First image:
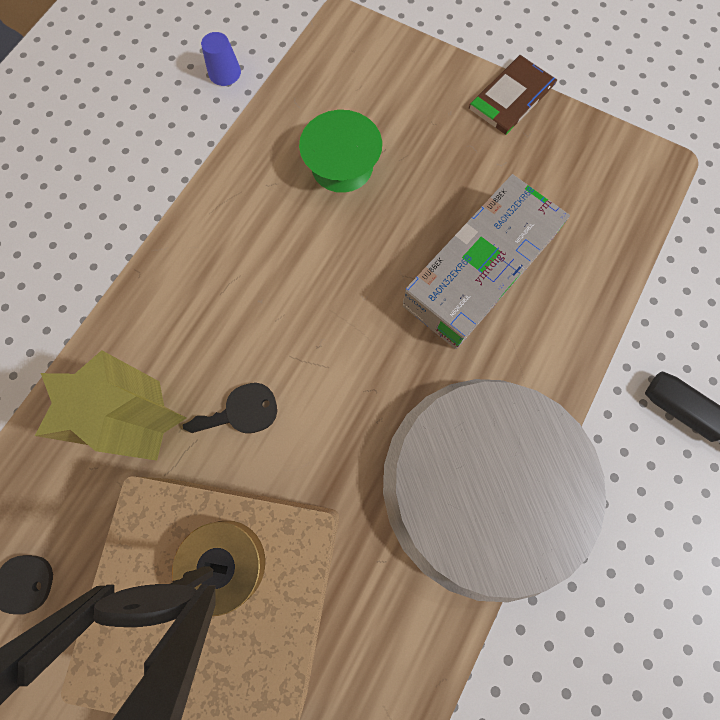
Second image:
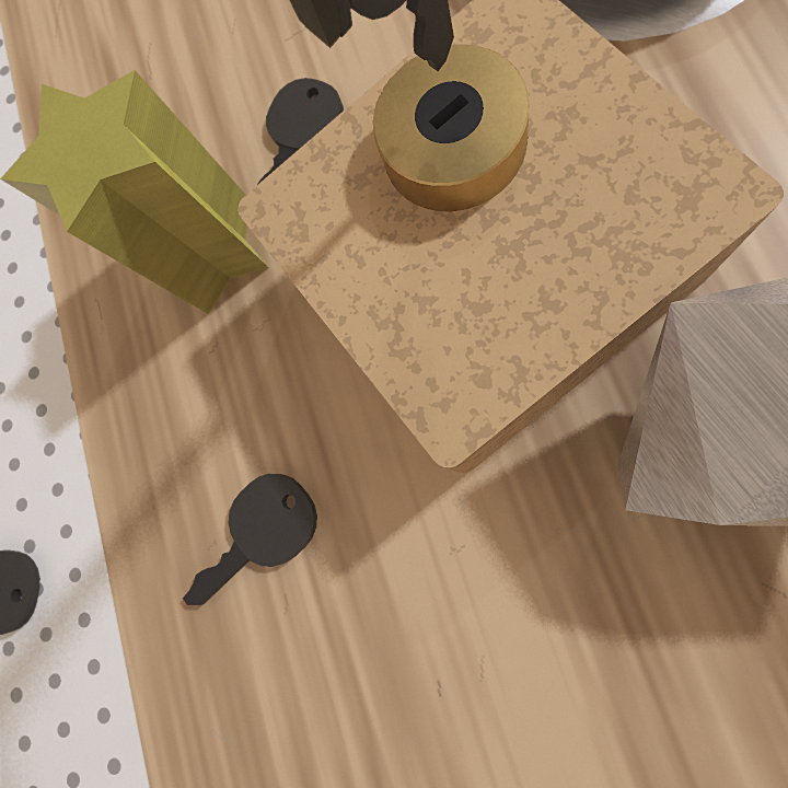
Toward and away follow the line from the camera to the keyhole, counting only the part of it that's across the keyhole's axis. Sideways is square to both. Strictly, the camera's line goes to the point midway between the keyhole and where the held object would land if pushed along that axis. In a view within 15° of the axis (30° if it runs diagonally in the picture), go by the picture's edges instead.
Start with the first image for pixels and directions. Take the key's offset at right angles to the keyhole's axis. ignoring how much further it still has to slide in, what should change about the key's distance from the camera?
make it farther
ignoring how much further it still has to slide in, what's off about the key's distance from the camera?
it's too close
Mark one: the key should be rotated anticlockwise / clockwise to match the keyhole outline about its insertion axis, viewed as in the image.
clockwise
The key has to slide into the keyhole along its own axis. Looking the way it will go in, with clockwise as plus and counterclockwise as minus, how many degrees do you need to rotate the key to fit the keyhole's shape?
+10°
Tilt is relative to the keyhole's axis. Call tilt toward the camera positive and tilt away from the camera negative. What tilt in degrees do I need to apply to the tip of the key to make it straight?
-11°
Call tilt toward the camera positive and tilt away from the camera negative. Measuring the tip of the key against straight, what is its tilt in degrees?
+11°
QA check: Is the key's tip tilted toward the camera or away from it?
The tip is tilted 11° toward the camera.
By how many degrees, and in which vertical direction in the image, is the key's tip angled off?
2° up
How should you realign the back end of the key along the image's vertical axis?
Tilt it up
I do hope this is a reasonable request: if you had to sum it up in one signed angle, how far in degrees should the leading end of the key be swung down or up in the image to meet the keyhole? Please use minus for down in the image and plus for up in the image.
-2°
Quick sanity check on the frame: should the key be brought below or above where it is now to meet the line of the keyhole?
Below
